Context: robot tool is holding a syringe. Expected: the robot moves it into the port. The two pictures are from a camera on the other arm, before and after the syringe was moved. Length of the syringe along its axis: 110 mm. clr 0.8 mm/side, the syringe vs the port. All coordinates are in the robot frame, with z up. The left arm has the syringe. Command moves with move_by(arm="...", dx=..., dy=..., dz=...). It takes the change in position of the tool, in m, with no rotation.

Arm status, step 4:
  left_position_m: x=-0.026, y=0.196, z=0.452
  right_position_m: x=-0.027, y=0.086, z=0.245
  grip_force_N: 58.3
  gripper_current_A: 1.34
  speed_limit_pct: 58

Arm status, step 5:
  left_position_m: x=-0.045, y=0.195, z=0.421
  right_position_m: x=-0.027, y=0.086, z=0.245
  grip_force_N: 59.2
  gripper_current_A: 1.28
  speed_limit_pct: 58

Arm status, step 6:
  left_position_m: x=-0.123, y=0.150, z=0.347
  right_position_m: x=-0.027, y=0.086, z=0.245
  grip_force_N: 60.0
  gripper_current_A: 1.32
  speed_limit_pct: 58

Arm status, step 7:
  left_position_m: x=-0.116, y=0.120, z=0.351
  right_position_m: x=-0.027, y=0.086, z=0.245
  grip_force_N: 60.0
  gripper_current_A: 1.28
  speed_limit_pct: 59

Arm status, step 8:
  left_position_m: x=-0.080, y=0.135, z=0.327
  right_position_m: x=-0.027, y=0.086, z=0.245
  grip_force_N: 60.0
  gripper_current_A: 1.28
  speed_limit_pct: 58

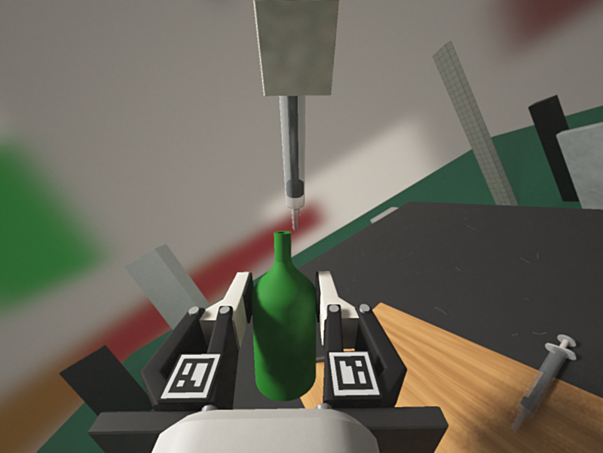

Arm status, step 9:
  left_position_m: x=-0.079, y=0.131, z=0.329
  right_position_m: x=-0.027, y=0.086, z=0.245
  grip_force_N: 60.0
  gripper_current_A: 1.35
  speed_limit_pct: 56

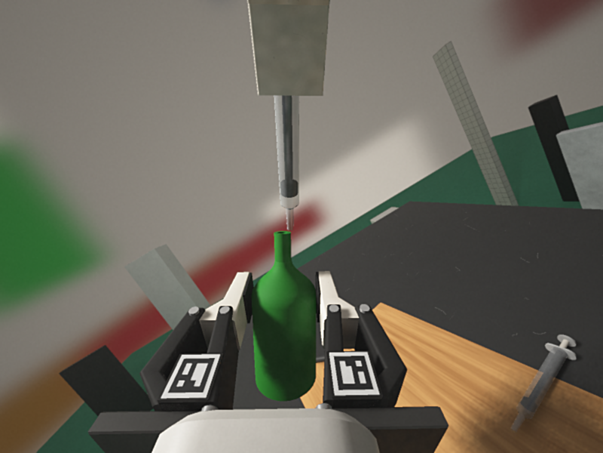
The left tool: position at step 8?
x=-0.080, y=0.135, z=0.327
